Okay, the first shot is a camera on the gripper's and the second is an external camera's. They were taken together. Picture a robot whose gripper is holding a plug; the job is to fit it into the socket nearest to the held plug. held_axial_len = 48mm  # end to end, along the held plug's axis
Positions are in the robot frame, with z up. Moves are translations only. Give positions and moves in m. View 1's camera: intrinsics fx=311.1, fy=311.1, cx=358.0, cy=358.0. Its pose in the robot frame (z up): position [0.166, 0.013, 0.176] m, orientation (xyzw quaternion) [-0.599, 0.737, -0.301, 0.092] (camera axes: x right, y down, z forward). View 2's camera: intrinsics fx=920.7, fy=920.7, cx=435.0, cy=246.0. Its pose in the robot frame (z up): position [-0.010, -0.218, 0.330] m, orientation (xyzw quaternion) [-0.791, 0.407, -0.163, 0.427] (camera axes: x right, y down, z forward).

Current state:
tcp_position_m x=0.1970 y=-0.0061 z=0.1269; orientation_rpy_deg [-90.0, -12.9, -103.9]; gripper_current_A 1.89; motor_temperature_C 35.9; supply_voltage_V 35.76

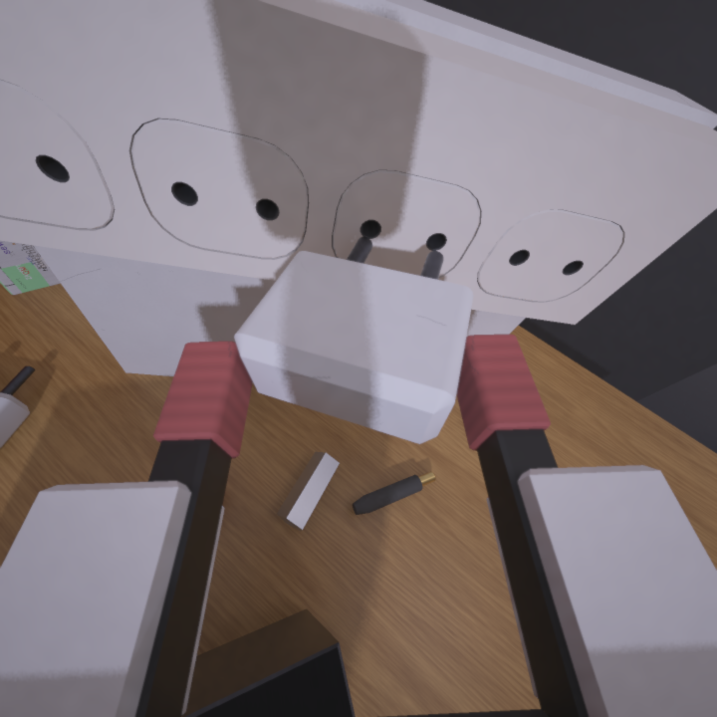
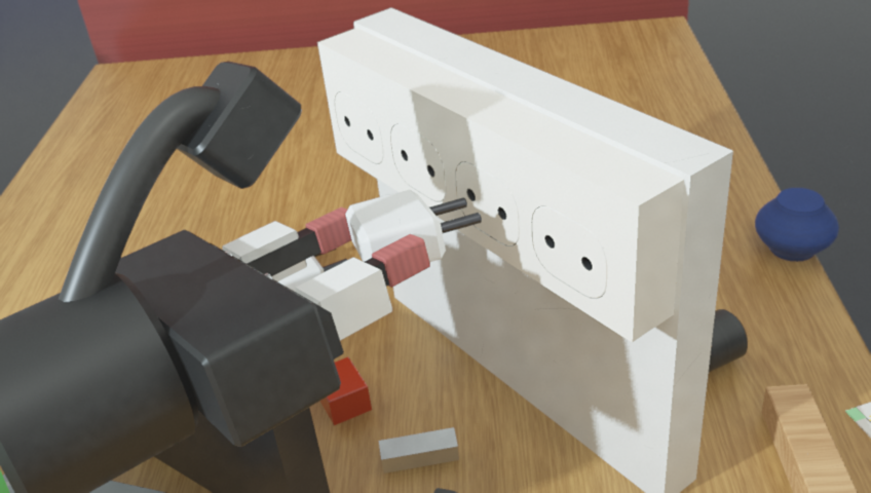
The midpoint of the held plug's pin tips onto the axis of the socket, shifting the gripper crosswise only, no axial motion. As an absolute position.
x=0.1966 y=-0.0077 z=0.1276
